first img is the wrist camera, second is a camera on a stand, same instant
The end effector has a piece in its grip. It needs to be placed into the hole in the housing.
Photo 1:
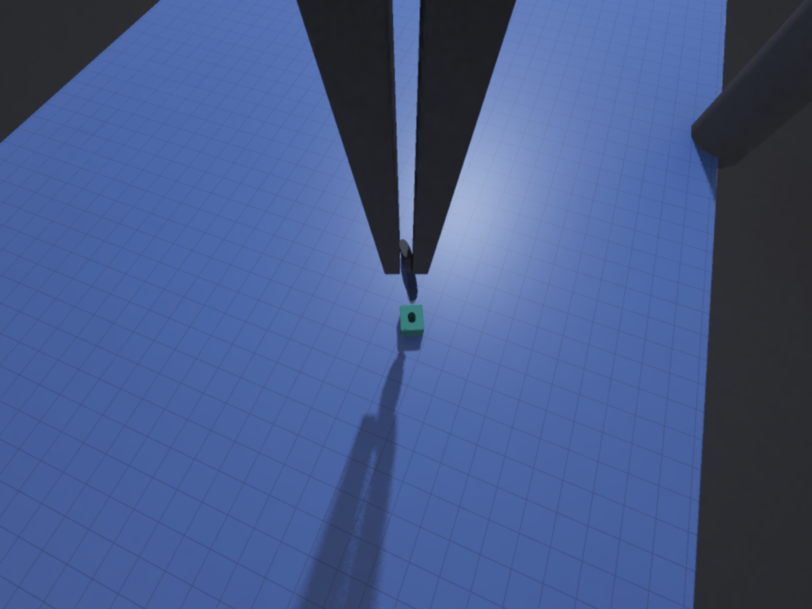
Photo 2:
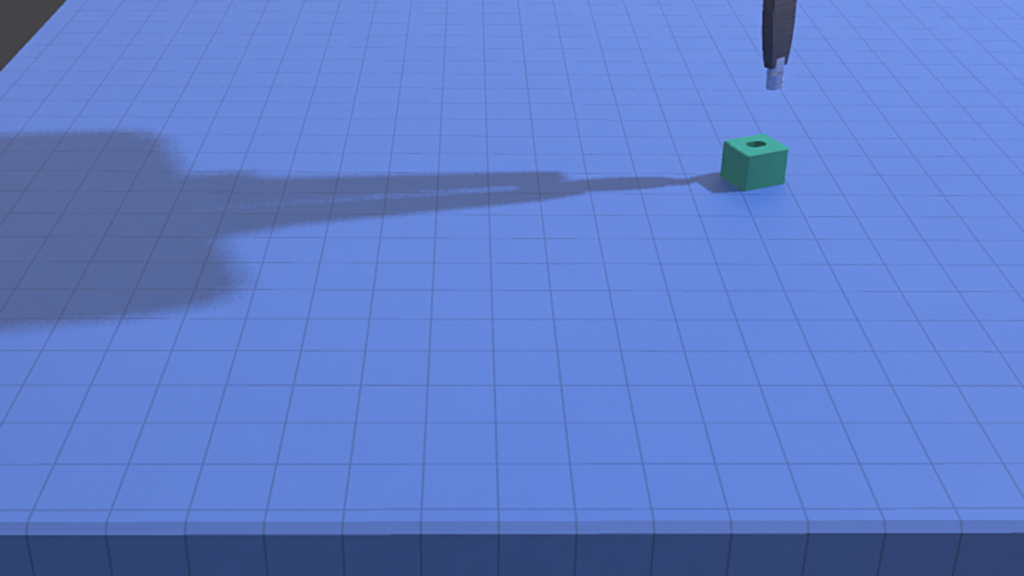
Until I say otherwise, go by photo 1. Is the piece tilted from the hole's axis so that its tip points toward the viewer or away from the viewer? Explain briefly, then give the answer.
Tip at (411, 299)
50 mm back along its center line: (406, 260)
If it were straight, that would be at (411, 257)
The difference has a component of 2.6 px toward the viewer
At about 1.94 px/mm, that's 2.6 / 1.94 = 1.3 mm
Its back end leans asin(1.3 / 50) = 1° that way, so its tip points away from the viewer
=> Away

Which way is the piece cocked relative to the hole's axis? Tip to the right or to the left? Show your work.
Tip at (411, 299)
50 mm back along its center line: (406, 260)
If it were straight, that would be at (411, 257)
The difference has a component of 4.9 px to the left
At about 2.21 px/mm, that's 4.9 / 2.21 = 2.2 mm
Its back end leans asin(2.2 / 50) = 3° that way, so its tip points to the right
=> Right

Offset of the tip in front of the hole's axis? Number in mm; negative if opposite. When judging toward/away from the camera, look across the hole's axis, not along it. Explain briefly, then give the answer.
Photo 1: tip at (411, 299), hole at (411, 317)
Photo 2: tip at (774, 87), hole at (756, 144)
Let g be the gap along the axis, d the offset away from photo 1's camera, and s the offset to the right in photo 1
s ≈ -0.2 mm
In photo 1 it looks 10.8 mm out along the axis: 0.33 g + 0.94 d = 10.8
In photo 2 it looks 19.1 mm out along the axis: 0.93 g + 0.2 d - 0.31 s = 19.1
Solving: g = 19.5 mm, d = 4.7 mm
=> -4.7

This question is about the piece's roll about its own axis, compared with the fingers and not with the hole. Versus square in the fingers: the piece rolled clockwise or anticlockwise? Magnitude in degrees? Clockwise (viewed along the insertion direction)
Anticlockwise, 20 deg
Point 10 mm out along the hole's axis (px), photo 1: (411, 312)
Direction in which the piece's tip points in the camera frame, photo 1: [0.06, 0.35, 0.94]
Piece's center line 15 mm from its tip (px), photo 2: (777, 43)
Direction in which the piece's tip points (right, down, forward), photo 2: [0.03, 0.89, 0.45]
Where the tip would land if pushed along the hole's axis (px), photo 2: (767, 142)
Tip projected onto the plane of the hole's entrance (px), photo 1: (411, 310)

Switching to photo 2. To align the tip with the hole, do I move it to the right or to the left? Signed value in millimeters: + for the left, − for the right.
3.8

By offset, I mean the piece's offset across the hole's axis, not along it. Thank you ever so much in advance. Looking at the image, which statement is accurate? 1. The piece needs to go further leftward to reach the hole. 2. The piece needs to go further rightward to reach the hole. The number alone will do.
1
